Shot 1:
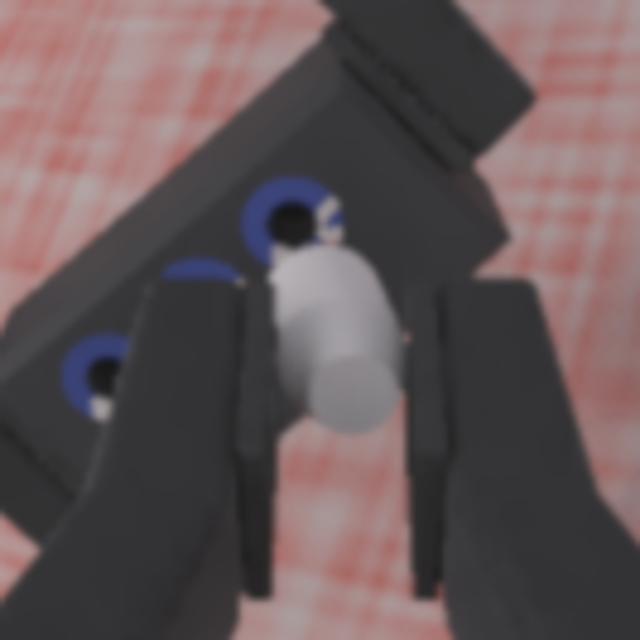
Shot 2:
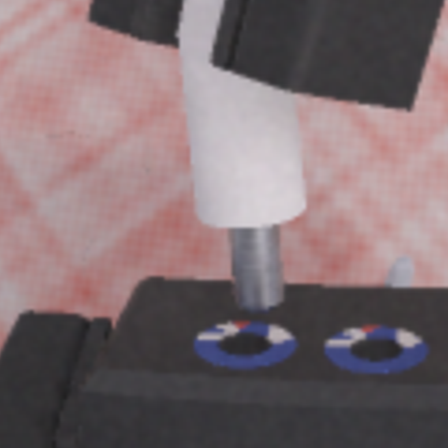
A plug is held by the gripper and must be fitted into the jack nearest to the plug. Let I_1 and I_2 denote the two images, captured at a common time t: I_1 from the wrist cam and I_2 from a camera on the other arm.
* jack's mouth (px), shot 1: [292, 224]
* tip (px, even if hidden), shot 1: [312, 267]
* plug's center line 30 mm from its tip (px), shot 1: [343, 364]
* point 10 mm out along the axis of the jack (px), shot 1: [292, 254]
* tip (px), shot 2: [261, 305]
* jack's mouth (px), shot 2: [244, 344]
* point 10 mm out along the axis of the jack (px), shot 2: [243, 258]
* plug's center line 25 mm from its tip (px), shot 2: [238, 81]
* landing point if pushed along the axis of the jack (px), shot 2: [261, 327]
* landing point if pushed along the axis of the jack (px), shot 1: [312, 259]
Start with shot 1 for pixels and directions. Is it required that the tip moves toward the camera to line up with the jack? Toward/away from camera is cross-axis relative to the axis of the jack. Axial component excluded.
yes
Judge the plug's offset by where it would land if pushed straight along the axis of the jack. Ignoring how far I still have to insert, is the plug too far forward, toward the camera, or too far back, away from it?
It's too far back.
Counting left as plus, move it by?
2 mm
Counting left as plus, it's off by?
-2 mm
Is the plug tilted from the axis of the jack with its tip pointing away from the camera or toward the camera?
away
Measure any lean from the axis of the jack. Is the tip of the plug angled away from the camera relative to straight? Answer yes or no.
yes
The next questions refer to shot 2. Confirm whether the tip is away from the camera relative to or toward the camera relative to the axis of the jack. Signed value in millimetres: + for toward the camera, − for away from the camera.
-4
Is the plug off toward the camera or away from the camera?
away from the camera
